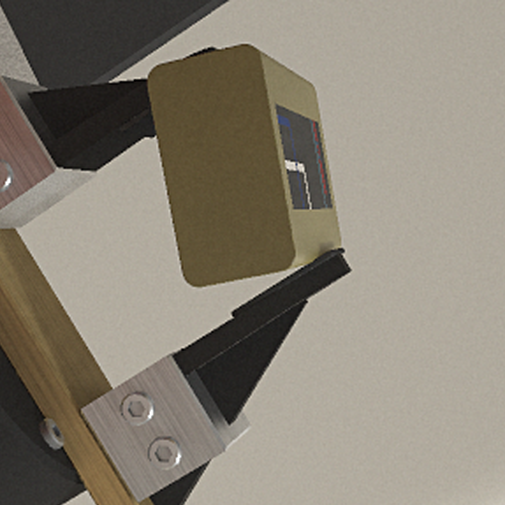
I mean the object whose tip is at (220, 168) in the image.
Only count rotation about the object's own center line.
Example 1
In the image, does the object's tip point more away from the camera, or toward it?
Toward
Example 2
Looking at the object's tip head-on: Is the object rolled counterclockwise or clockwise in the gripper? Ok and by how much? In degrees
21° clockwise
